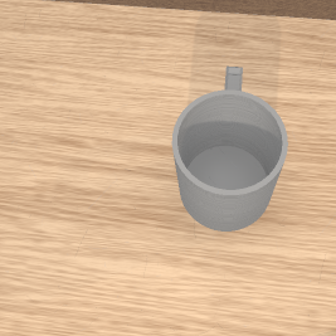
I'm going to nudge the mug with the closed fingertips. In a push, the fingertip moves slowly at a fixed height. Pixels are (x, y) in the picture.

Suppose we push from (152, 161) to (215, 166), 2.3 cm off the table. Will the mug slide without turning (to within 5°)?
Yes.
